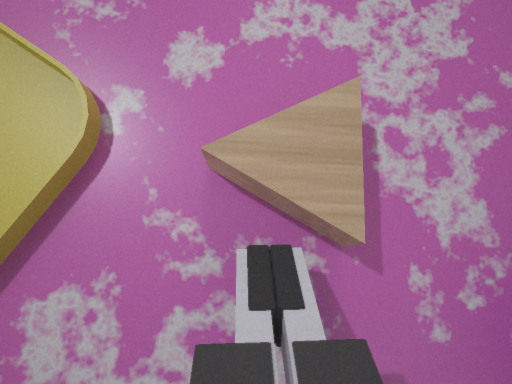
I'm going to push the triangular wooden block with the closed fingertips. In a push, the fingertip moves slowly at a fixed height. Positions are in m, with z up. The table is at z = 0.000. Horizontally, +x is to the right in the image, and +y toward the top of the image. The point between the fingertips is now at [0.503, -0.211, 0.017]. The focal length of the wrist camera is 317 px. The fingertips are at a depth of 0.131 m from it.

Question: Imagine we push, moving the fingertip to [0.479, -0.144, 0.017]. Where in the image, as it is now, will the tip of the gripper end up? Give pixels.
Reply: [213, 111]

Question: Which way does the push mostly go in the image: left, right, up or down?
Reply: up

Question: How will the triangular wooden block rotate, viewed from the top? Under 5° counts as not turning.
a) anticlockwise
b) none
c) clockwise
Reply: c

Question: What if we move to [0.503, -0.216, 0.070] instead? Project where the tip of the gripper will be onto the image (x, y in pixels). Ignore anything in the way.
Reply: [284, 289]
